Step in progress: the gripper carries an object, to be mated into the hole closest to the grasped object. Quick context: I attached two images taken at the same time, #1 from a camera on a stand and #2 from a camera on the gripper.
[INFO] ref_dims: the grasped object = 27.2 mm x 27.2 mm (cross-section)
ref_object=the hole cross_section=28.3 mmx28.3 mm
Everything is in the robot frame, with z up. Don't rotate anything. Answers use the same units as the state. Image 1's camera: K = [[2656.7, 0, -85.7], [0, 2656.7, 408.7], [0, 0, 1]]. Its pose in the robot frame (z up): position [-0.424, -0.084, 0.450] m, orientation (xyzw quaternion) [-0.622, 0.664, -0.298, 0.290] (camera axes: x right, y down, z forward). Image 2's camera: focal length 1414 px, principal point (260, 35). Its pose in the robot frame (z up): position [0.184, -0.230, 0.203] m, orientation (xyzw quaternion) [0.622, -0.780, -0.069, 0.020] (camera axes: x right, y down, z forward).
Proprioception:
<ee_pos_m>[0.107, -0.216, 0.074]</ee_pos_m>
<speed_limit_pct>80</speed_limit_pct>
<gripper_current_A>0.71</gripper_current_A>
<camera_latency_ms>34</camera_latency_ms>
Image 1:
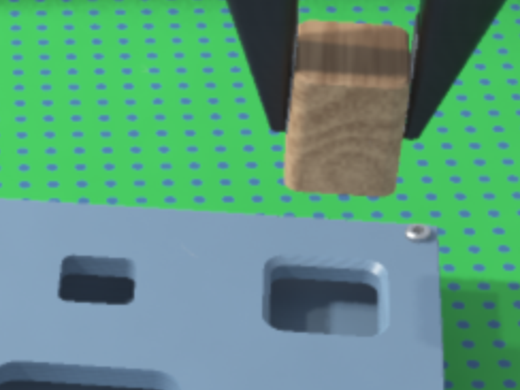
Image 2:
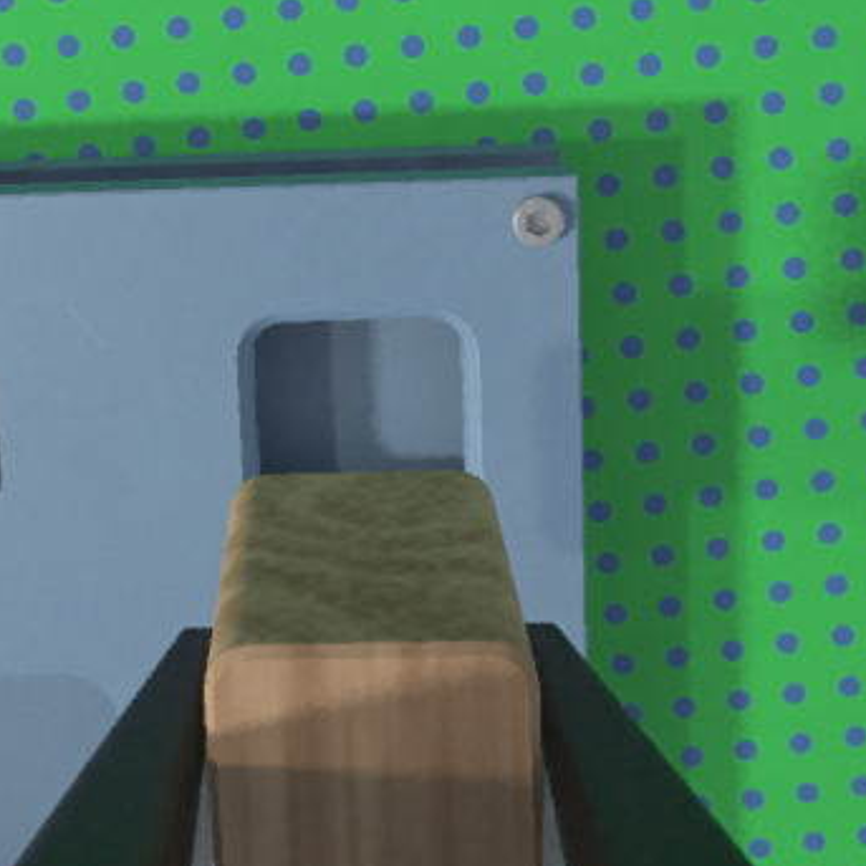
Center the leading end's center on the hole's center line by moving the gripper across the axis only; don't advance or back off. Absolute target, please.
[0.107, -0.216, 0.074]
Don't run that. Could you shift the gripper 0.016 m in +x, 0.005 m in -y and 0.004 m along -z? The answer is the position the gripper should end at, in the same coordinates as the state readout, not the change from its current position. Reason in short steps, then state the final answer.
Now at [0.107, -0.216, 0.074]
Move by [0.016, -0.005, -0.004]
x: 0.107 + 0.016 = 0.123
y: -0.216 - 0.005 = -0.221
z: 0.074 - 0.004 = 0.070
=> [0.123, -0.221, 0.070]
